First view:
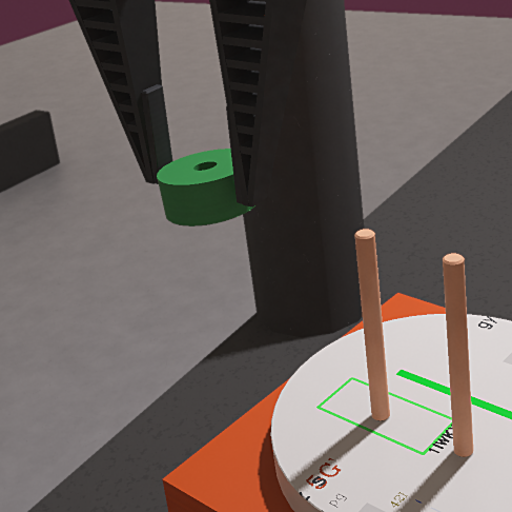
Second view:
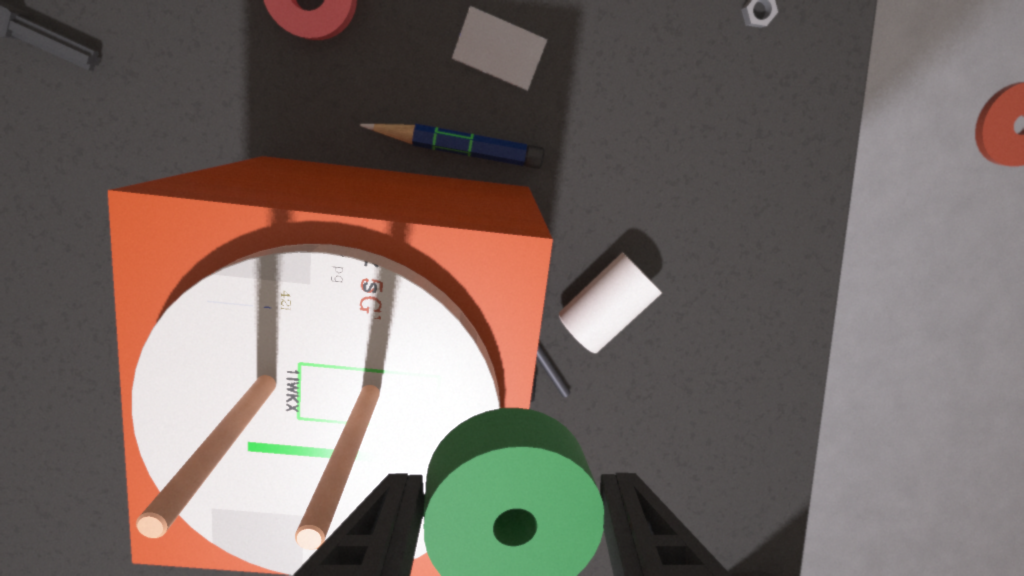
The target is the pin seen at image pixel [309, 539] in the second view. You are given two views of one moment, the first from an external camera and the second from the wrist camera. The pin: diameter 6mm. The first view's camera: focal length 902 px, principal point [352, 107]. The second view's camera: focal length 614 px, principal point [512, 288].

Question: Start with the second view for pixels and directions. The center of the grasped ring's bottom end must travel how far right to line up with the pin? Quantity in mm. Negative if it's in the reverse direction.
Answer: -33.8

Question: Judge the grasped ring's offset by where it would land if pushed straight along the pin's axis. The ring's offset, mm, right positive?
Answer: 33.8 mm

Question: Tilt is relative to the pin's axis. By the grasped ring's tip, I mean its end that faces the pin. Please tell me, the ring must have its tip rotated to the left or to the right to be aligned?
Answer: To the right.

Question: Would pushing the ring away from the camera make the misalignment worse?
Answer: No

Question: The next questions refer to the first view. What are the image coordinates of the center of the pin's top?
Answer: [364, 232]

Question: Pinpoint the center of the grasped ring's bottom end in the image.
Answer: [213, 206]

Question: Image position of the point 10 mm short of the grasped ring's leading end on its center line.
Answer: [207, 175]

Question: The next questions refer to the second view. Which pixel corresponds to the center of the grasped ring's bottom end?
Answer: [507, 479]

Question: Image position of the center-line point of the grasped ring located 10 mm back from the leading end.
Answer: [513, 515]

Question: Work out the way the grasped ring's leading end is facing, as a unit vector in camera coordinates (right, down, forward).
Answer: [-0.11, -0.29, 0.95]

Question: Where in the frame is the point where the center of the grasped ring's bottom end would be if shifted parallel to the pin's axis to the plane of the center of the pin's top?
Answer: [505, 446]

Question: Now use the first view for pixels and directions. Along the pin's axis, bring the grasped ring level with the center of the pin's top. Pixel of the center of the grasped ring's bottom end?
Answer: [218, 239]
